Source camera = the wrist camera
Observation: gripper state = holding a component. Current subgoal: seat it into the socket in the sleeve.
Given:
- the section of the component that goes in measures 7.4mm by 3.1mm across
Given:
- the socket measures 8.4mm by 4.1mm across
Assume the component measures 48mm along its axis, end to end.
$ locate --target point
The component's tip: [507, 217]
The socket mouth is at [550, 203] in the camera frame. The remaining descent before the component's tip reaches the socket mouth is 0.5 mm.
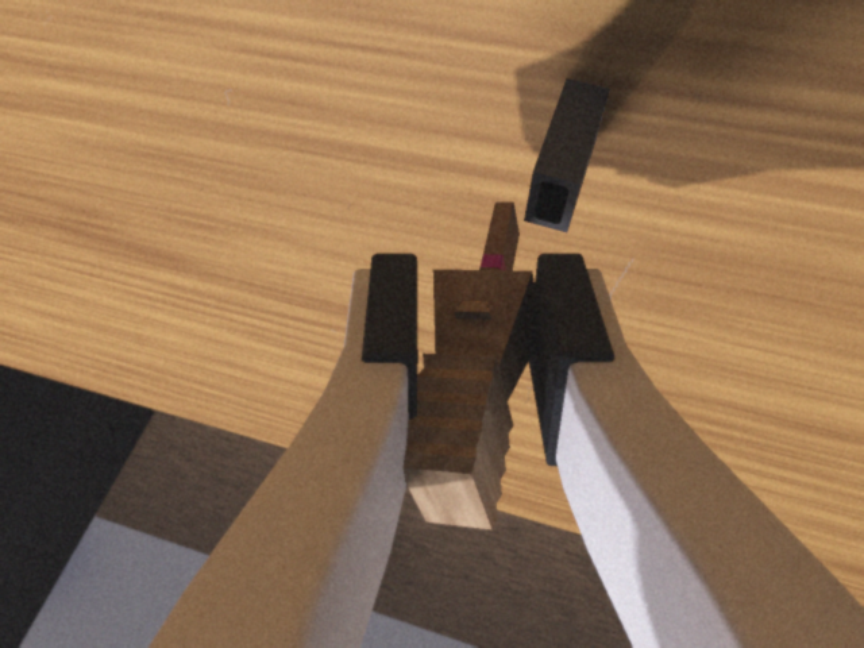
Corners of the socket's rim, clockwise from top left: [541, 181], [568, 188], [559, 224], [533, 217]
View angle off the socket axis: 49°
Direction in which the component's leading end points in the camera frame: [0.21, -0.79, 0.58]
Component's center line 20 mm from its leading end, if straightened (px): [470, 320]
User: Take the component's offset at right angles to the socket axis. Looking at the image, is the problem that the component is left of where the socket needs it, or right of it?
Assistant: It's left of it.
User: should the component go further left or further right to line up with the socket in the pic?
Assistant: further right
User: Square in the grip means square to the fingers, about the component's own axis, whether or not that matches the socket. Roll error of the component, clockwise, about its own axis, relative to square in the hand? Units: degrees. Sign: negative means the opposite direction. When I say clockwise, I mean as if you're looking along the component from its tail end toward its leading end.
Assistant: -13
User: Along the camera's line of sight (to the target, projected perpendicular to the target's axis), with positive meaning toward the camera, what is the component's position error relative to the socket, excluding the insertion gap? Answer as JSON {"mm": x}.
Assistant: {"mm": -6}
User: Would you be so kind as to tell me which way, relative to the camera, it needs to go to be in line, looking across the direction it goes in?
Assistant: Toward the camera
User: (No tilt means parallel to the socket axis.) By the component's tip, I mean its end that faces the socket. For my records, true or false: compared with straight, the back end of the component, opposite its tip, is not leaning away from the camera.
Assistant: True
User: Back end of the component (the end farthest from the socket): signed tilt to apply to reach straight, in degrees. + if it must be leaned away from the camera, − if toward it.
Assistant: 6°
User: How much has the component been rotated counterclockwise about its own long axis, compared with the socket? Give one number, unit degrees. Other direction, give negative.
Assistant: 15
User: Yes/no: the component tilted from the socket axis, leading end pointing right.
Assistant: No
